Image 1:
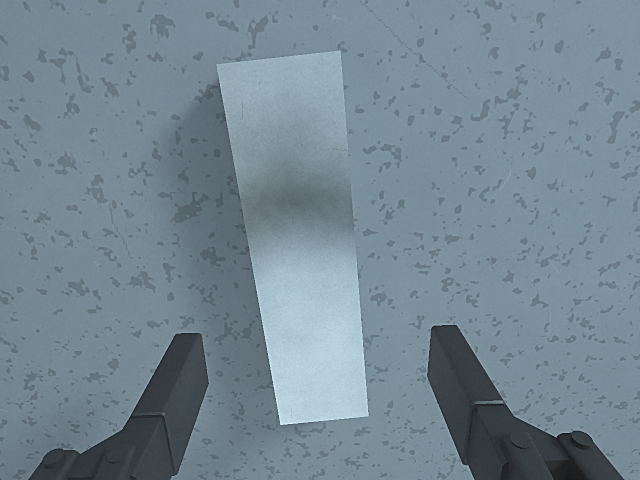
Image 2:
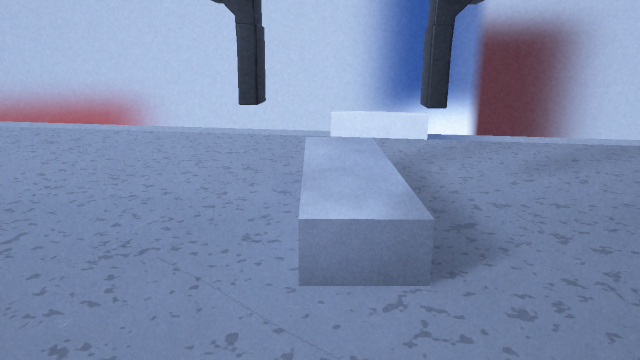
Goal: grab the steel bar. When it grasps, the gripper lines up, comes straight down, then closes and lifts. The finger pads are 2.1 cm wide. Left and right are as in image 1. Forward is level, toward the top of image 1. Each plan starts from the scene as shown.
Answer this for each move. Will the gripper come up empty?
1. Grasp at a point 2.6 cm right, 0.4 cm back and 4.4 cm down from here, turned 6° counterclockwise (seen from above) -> Yes.
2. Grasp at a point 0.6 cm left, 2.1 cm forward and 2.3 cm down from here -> Yes.
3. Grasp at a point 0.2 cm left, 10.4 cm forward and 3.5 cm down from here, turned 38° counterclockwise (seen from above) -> Yes.
